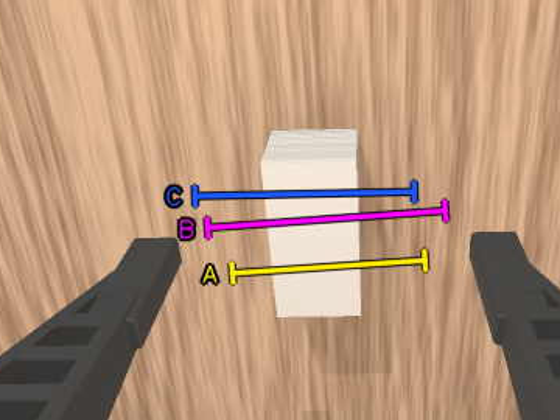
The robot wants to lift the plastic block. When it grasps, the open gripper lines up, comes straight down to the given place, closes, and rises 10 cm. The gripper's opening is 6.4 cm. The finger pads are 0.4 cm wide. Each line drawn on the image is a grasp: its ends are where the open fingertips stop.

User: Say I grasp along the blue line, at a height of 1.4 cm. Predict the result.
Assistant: It's held firmly, and lifts cleanly.
